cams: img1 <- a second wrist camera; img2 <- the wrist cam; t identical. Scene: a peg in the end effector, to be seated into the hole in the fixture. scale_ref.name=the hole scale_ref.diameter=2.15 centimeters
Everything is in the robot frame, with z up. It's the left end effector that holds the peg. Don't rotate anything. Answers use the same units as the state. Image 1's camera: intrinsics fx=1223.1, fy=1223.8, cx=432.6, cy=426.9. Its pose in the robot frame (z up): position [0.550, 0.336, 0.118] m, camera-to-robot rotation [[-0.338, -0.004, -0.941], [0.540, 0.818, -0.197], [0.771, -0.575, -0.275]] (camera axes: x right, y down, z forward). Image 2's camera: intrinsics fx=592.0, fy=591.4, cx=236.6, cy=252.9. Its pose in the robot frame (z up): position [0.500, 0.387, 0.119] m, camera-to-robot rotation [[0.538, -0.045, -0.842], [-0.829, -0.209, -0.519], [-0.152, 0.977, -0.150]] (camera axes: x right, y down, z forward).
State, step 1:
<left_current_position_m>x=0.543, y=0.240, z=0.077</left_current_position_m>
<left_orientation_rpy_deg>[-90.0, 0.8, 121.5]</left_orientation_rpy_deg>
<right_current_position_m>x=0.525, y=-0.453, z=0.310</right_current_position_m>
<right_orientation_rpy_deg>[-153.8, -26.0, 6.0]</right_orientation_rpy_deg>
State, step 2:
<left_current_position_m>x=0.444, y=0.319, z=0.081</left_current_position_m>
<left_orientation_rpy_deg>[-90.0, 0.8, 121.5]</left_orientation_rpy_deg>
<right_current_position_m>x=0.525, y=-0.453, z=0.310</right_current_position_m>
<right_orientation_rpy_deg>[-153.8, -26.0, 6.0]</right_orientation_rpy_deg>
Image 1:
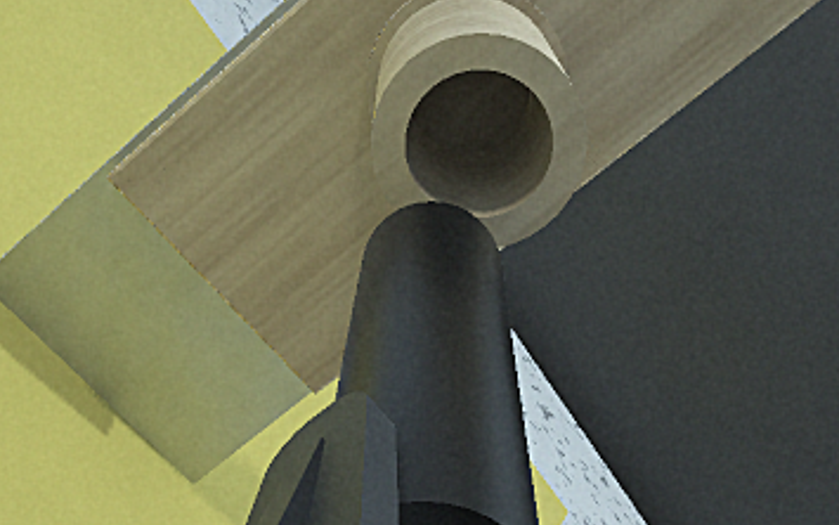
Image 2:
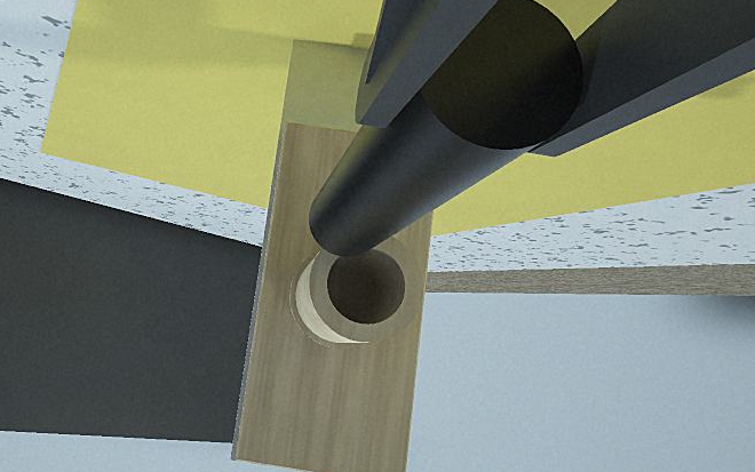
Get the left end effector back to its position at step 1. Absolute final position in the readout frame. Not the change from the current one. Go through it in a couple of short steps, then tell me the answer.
Now at x=0.444, y=0.319, z=0.081
Move by x=0.099, y=-0.079, z=-0.004
x: 0.444 + 0.099 = 0.543
y: 0.319 - 0.079 = 0.240
z: 0.081 - 0.004 = 0.077
So: x=0.543, y=0.240, z=0.077
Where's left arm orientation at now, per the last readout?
[-90.0, 0.8, 121.5]
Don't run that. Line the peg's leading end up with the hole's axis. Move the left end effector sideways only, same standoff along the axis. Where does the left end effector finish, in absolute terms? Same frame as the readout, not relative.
x=0.449, y=0.312, z=0.097
